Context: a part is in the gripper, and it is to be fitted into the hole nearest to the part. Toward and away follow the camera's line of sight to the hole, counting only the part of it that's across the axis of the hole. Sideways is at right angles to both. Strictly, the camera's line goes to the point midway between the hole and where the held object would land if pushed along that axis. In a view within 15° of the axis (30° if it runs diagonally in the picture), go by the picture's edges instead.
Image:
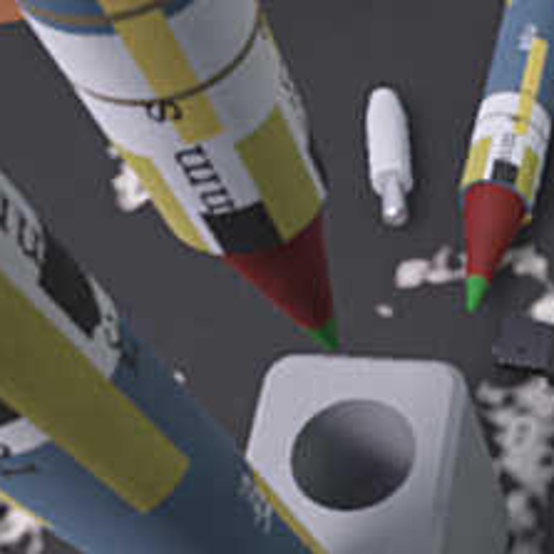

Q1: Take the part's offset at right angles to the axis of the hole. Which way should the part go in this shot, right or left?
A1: It should go left.

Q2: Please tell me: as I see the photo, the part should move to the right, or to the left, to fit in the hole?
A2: To the left
